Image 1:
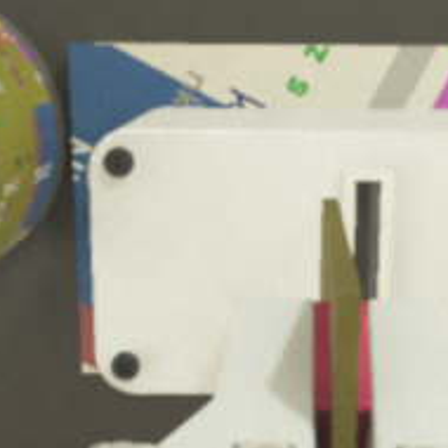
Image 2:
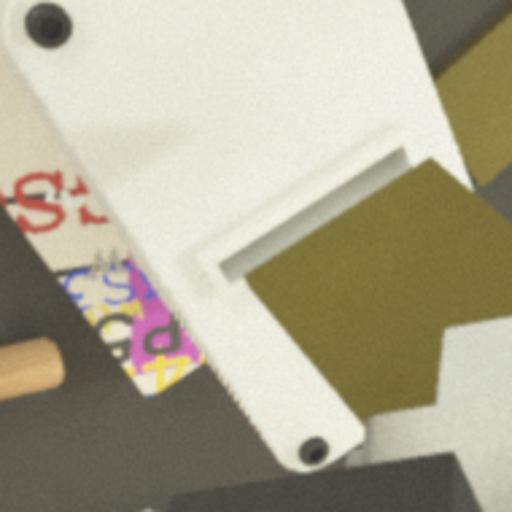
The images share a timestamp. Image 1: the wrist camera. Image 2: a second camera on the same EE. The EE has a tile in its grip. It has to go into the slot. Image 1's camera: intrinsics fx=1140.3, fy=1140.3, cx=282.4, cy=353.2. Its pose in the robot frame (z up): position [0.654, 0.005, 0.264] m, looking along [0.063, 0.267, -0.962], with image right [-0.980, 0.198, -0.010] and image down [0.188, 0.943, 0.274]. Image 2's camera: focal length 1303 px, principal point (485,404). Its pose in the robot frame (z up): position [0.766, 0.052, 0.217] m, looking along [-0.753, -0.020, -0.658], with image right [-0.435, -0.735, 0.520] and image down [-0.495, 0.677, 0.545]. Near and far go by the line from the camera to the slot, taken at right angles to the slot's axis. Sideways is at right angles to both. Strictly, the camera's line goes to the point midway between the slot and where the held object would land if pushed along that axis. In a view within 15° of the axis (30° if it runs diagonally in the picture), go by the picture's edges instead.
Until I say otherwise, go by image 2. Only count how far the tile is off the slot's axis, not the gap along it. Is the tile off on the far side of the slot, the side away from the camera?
No
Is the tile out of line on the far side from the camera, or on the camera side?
On the camera side, 7 mm.
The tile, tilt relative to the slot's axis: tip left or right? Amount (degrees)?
0°
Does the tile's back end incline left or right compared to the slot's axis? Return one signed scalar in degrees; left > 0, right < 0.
0
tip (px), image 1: (327,288)
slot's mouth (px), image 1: (366,271)
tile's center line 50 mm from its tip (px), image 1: (338,378)
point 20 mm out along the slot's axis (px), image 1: (373,297)
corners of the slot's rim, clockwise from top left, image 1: (355,180), (381,180), (376,358), (351,357)
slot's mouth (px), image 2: (317,214)
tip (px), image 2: (340,221)
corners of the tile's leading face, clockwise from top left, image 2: (241,275), (430,154), (435,169), (249,288)
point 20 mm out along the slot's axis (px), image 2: (382,282)
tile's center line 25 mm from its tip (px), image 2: (434,316)
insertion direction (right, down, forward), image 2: [-0.52, -0.54, 0.66]
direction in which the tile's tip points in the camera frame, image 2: [-0.52, -0.54, 0.66]
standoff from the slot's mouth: 13 mm
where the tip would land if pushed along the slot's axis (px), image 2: (297,177)
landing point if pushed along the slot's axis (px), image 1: (325,271)
